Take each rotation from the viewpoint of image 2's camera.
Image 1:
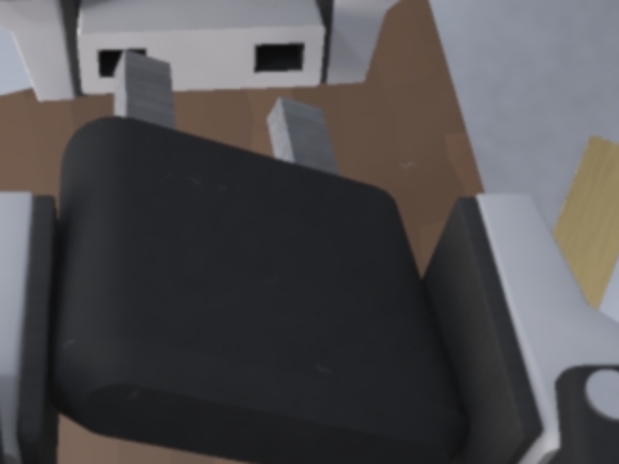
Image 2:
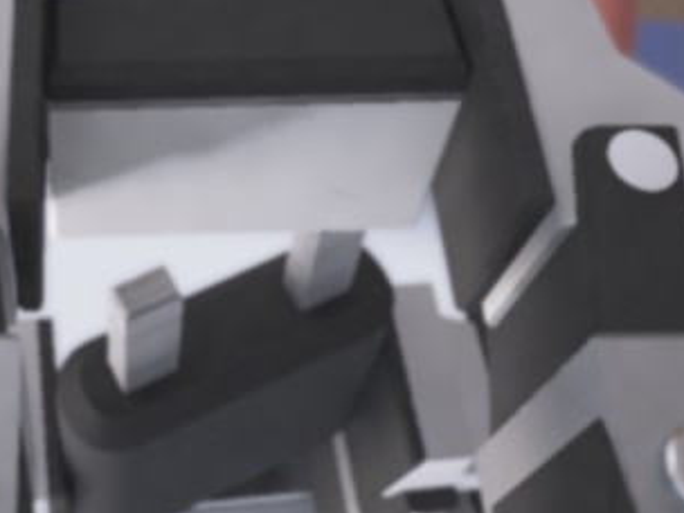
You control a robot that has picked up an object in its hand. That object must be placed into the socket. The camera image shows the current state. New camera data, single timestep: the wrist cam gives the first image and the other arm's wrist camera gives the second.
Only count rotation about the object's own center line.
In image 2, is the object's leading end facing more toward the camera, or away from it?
toward

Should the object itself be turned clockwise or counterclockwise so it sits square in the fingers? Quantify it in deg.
19° clockwise

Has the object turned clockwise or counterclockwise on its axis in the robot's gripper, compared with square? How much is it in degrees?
19° counterclockwise
